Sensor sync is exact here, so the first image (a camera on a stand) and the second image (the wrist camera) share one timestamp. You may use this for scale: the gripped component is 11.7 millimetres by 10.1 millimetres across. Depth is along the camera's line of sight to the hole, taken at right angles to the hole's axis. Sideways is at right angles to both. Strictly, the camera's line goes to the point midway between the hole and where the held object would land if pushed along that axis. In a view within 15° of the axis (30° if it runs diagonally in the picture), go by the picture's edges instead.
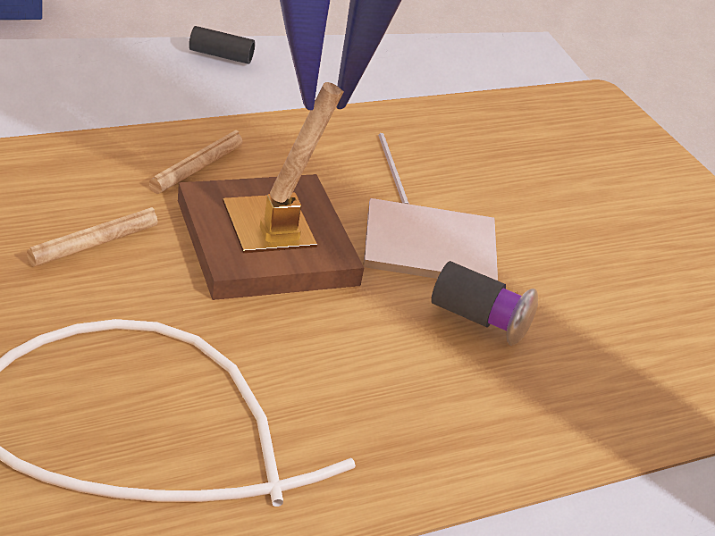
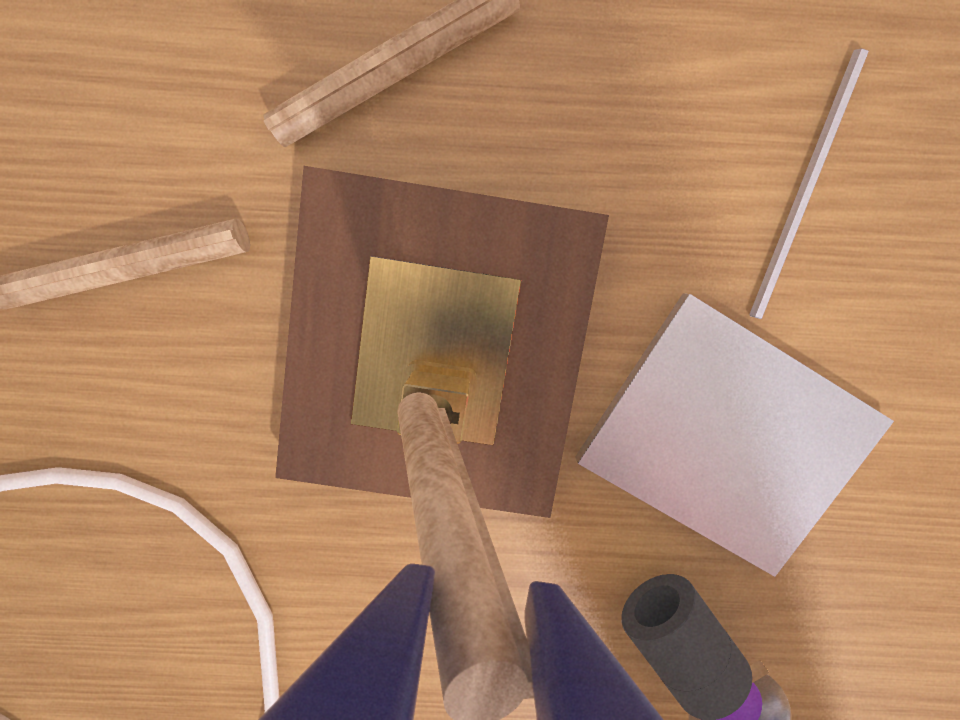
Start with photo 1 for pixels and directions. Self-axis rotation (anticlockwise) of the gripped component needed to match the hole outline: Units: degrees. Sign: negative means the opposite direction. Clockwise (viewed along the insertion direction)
0.0
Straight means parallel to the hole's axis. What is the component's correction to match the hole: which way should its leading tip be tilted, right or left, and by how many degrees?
Right, 15.2 degrees
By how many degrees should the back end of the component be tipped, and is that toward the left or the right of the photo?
15.2°, toward the left.
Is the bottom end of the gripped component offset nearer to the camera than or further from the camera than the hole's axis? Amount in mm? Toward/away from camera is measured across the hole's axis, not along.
0 mm
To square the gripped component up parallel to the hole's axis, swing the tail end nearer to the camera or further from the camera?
further
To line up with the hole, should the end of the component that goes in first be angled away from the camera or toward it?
toward
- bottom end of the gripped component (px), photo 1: (278, 196)
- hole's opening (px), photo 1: (284, 199)
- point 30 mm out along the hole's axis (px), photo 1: (290, 155)
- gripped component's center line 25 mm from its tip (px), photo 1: (294, 163)
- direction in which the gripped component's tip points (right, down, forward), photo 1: [-0.40, 0.69, 0.60]
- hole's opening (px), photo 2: (432, 414)
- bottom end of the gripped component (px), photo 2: (417, 411)
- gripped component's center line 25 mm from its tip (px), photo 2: (430, 462)
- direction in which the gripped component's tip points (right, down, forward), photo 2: [-0.21, -0.34, 0.92]
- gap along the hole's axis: 2 mm
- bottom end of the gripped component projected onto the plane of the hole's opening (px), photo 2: (418, 408)
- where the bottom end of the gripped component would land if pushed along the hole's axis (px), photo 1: (277, 199)
